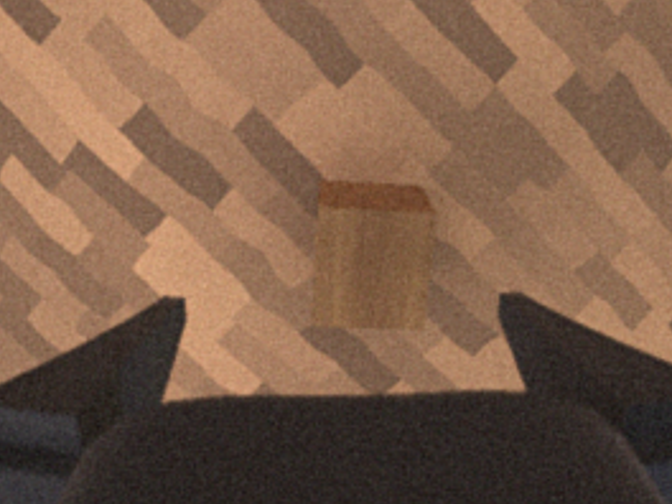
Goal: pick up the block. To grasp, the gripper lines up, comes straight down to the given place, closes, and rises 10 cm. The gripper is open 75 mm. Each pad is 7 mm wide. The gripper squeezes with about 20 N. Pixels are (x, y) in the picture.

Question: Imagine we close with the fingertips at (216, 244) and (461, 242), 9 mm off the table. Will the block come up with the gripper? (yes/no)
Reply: yes
